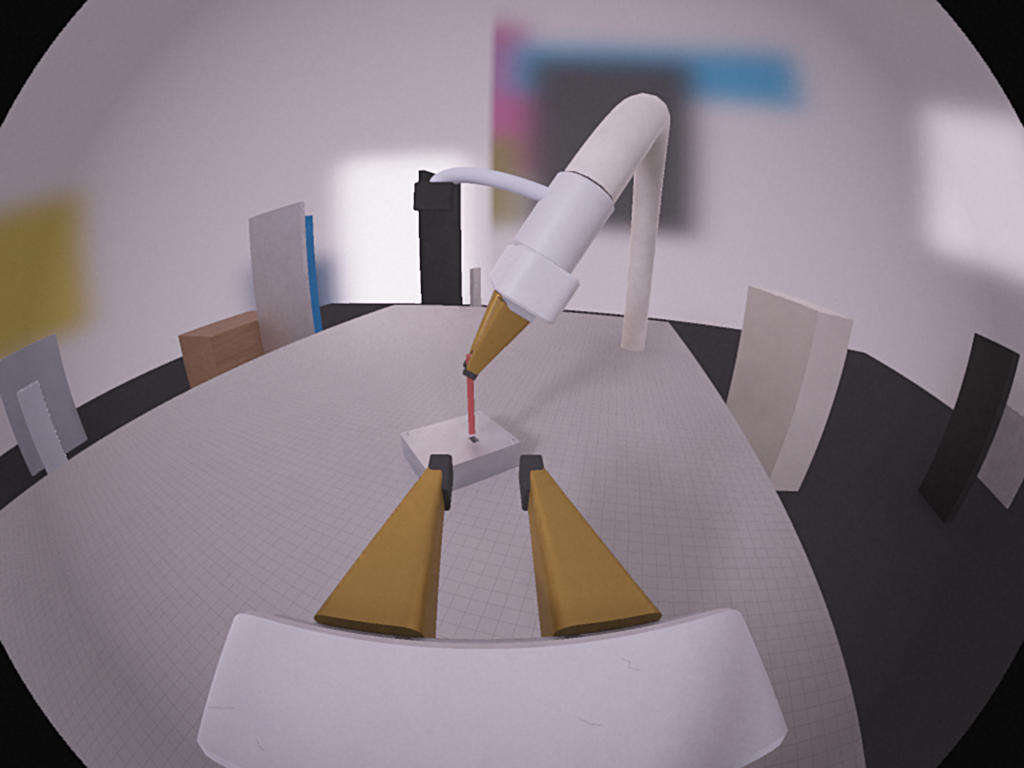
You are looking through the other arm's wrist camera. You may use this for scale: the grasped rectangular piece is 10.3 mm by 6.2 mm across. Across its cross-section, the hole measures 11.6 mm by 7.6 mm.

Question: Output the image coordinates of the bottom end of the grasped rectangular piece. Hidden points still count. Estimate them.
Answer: (472, 432)

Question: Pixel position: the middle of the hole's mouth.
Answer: (474, 439)

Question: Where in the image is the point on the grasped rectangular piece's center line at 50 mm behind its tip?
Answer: (470, 382)

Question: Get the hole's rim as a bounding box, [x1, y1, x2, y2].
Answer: [467, 435, 480, 443]

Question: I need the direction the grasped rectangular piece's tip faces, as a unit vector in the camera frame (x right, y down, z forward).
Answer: [-0.01, 0.94, 0.35]

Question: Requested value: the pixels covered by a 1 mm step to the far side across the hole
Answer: 0.5

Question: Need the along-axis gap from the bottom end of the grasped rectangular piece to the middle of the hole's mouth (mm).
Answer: 8.7 mm

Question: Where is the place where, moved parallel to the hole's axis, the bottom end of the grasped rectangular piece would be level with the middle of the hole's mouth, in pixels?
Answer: (472, 439)

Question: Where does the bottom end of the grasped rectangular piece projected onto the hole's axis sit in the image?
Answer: (473, 431)

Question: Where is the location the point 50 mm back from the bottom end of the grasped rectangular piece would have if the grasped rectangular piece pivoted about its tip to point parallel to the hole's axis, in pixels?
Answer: (469, 383)

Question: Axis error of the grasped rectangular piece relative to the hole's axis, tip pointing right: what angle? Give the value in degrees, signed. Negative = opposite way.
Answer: -0.5

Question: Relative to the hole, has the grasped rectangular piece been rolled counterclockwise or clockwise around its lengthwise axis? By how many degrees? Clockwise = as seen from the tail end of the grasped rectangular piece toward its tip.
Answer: Hard to tell from this view: somewhere between 34.0° clockwise and 8.0° counterclockwise. A closer look or another angle would help.

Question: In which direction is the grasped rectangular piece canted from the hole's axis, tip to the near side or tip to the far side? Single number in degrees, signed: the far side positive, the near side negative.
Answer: -2.0

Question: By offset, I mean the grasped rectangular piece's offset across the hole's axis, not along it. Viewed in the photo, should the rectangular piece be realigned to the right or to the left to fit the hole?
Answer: Right

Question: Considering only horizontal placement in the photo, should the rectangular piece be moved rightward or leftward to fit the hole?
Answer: It should be moved rightward.
